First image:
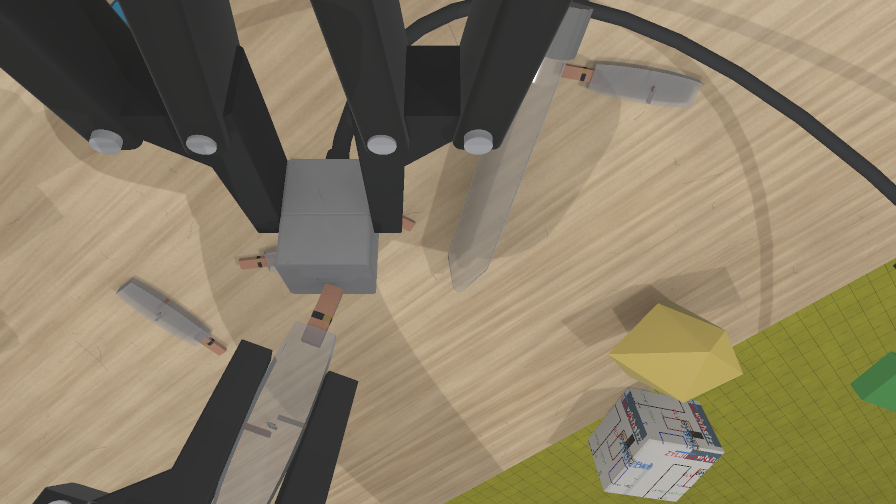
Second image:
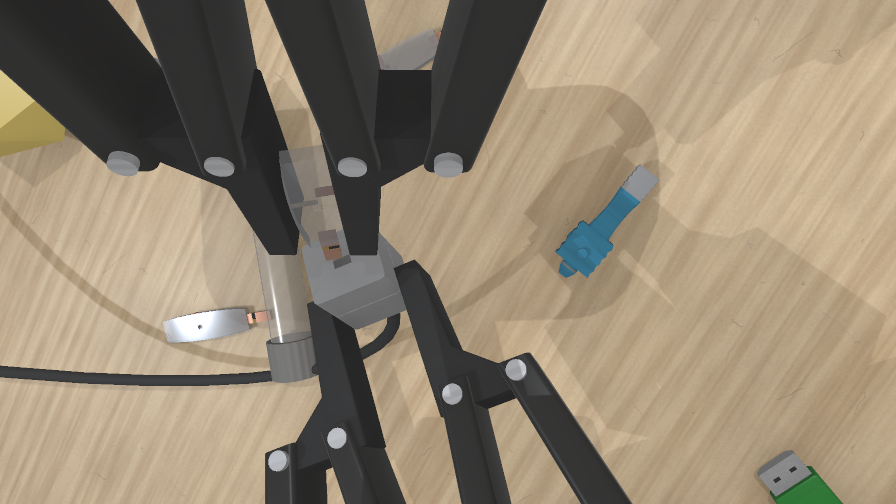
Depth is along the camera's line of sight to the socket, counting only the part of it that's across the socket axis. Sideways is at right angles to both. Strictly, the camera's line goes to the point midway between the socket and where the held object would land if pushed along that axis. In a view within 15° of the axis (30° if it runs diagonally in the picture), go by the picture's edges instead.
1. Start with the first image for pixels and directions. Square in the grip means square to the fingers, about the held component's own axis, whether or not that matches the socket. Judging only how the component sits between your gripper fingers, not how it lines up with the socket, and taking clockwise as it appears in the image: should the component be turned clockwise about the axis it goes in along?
Yes
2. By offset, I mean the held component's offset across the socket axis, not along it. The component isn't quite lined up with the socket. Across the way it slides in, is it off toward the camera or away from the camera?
away
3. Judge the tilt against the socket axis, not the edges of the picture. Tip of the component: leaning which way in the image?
Right
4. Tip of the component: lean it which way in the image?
Left
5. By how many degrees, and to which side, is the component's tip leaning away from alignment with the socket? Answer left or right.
18 degrees, right
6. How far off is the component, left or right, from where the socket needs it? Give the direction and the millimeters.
1.5 mm right
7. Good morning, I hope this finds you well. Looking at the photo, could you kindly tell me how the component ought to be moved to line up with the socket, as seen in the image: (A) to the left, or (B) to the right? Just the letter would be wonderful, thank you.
A
